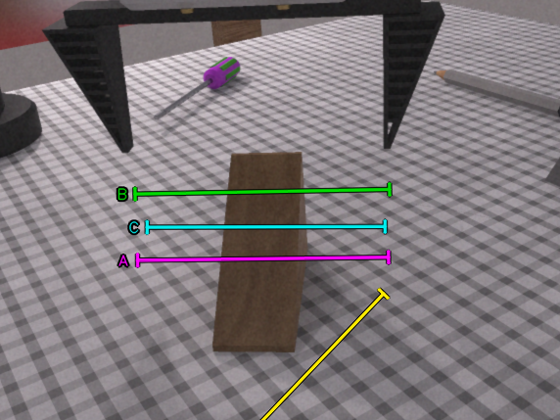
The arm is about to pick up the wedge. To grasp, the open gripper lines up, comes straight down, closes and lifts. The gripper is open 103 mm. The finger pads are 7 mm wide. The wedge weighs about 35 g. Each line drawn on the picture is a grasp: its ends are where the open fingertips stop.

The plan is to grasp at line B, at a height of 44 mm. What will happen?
The fingers miss it, and close on air.
